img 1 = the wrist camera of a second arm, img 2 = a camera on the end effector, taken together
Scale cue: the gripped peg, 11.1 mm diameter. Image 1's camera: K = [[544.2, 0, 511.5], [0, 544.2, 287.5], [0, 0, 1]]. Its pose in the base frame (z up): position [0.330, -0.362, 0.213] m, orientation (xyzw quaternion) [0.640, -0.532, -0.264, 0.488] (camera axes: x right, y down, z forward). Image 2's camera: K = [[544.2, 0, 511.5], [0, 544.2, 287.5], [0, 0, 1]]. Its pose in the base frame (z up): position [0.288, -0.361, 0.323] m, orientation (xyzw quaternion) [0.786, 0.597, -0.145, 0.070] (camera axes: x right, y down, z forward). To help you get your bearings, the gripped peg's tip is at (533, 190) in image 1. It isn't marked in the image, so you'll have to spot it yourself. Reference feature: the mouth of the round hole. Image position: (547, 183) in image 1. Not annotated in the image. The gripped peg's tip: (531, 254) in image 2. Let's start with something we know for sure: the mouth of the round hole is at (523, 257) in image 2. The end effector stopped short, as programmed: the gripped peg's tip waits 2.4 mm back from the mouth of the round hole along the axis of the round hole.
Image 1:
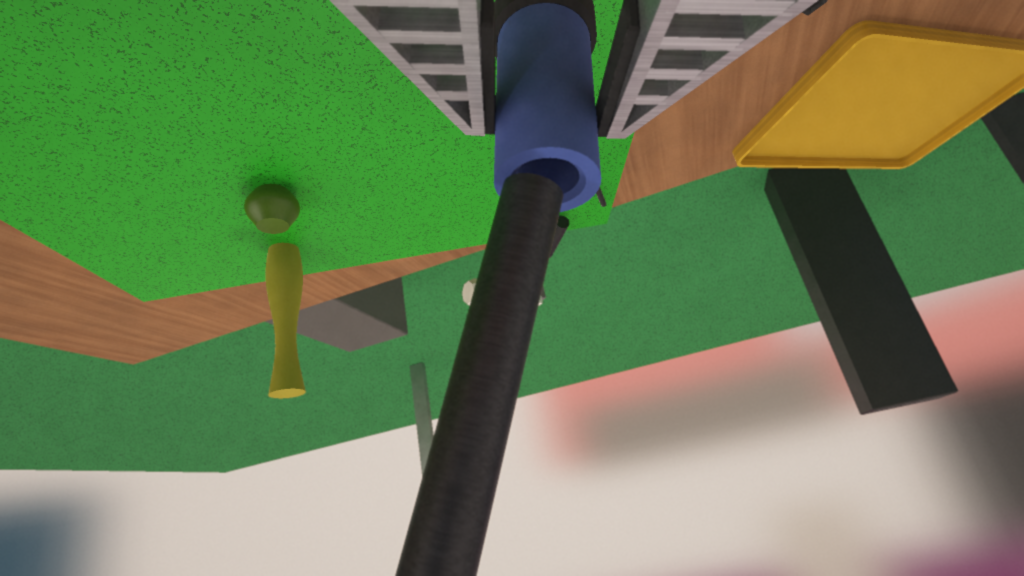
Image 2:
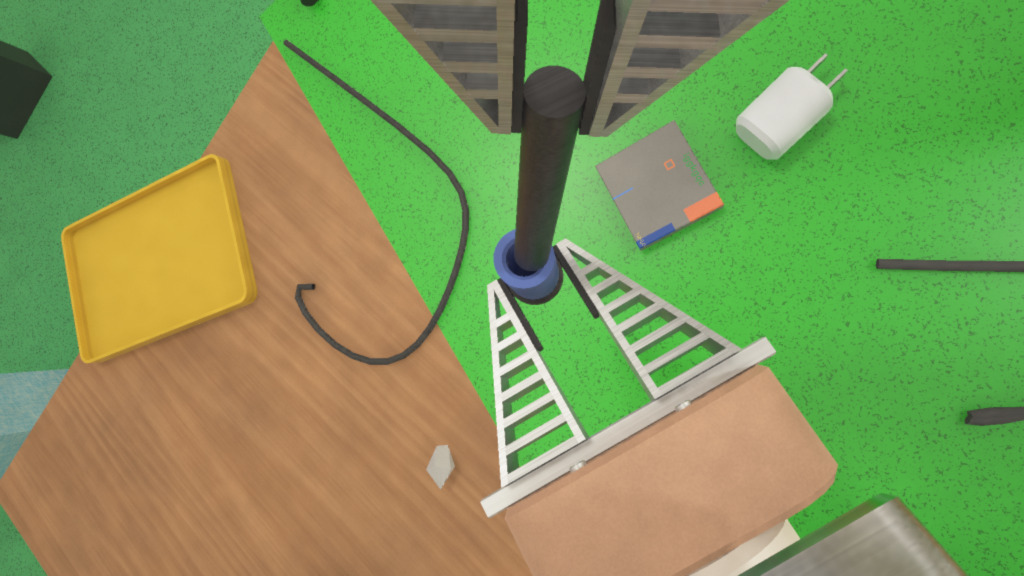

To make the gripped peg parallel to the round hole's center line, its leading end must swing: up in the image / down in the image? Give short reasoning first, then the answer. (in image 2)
Leading end at (531, 254)
50 mm back along its center line: (543, 173)
If it were straight, that would be at (511, 214)
The difference has a component of 42.2 px up in the image
At about 4.33 px/mm, that's 42.2 / 4.33 = 9.7 mm
Its back end leans asin(9.7 / 50) = 11° that way, so its leading end points down in the image
Answer: up

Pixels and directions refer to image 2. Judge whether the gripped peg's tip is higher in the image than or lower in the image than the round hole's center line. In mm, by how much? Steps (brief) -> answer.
Leading end at (531, 254), round hole at (523, 257)
Gap along the axis ≈ 2.4 mm
Pushed straight in, it lands at (532, 255)
Its miss has a component of 1.9 px up in the image
Scale that way ≈ 3.1 px/mm
Offset = 1.9 / 3.1 = 0.6 mm
Answer: 0.6 mm higher

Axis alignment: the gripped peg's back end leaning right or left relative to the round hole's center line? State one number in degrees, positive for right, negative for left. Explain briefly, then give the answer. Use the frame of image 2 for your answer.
Leading end at (531, 254)
50 mm back along its center line: (543, 173)
If it were straight, that would be at (511, 214)
The difference has a component of 30.8 px right
At about 4.44 px/mm, that's 30.8 / 4.44 = 6.9 mm
Its back end leans asin(6.9 / 50) = 8° that way, so its leading end points left
Answer: 8

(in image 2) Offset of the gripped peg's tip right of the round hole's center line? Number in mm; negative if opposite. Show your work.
Leading end at (531, 254), round hole at (523, 257)
Gap along the axis ≈ 2.4 mm
Pushed straight in, it lands at (532, 255)
Its miss has a component of 8.5 px right
Scale that way ≈ 3.13 px/mm
Offset = 8.5 / 3.13 = 2.7 mm
Answer: 2.7
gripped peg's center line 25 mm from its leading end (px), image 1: (500, 320)
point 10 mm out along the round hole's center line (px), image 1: (548, 229)
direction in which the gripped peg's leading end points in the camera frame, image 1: [0.23, -0.91, 0.35]
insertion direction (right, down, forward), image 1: [0.01, -0.90, 0.44]
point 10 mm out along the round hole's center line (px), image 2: (520, 252)
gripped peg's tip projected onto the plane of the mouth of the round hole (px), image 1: (533, 180)

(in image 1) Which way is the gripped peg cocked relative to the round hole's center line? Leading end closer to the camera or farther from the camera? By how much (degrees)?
5° closer
